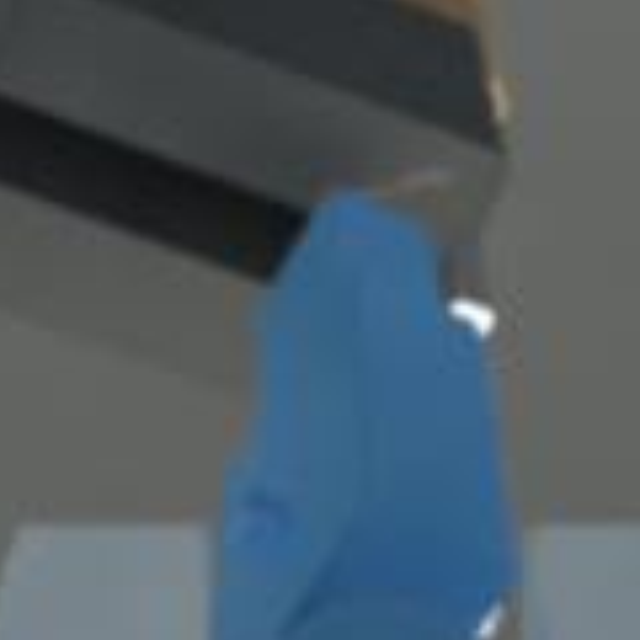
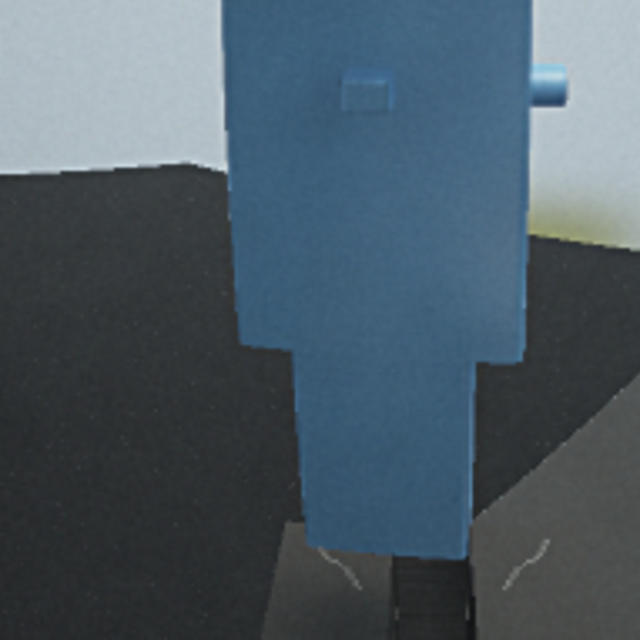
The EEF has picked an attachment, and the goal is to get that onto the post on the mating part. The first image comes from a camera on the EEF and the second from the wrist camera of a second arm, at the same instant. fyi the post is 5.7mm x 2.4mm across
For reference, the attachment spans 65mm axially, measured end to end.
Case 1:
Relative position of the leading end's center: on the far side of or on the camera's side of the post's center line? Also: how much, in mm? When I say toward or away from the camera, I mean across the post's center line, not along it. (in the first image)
Camera's side, 6 mm
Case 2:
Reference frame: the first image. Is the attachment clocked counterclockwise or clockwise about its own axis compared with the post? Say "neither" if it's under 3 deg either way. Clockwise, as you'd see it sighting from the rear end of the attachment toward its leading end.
Clockwise
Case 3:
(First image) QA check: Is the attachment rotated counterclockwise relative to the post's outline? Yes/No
No
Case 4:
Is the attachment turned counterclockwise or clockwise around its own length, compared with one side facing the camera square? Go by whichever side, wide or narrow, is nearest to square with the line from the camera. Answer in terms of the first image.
Clockwise
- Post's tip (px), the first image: (455, 347)
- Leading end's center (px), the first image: (342, 273)
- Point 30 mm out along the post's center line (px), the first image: (491, 624)
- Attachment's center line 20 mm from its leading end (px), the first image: (350, 440)
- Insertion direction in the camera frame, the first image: [0.00, -0.33, 0.94]
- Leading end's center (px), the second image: (391, 524)
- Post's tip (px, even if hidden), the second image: (432, 465)
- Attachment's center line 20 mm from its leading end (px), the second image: (386, 269)
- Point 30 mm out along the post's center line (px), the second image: (432, 90)
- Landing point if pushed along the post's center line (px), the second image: (392, 540)
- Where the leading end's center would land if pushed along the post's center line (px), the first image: (341, 262)
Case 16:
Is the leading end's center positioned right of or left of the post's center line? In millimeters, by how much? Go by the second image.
Left, 3 mm
